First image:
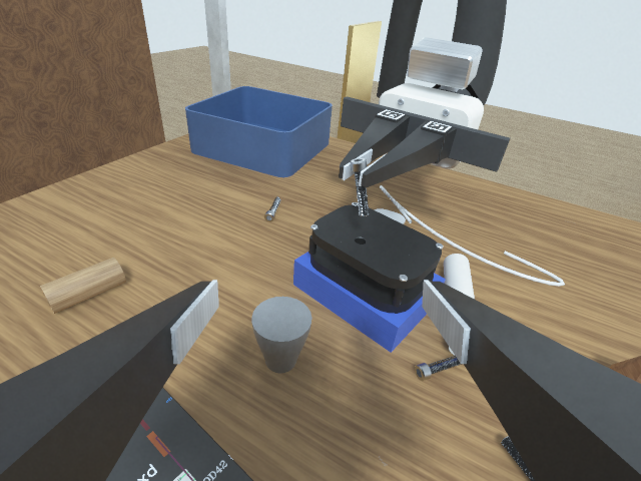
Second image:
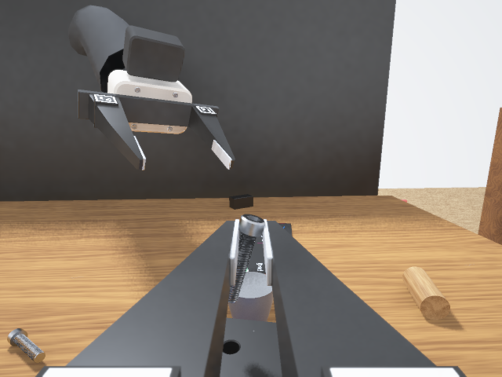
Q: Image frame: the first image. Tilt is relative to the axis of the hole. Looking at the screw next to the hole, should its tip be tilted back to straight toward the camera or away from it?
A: Its tip should be tilted back away from the camera.
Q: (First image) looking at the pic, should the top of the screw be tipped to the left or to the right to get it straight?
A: right
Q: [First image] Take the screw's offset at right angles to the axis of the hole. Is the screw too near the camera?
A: Yes
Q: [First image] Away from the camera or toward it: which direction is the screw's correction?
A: Away from the camera.
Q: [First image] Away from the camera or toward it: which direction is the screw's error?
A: Toward the camera.
